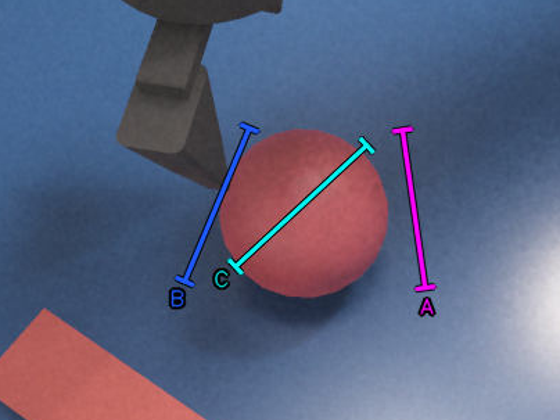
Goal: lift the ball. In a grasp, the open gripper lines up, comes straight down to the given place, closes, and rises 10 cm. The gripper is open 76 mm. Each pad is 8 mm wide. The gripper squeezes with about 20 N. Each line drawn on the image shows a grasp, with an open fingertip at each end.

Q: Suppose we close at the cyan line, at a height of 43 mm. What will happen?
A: It's held firmly, and lifts cleanly.
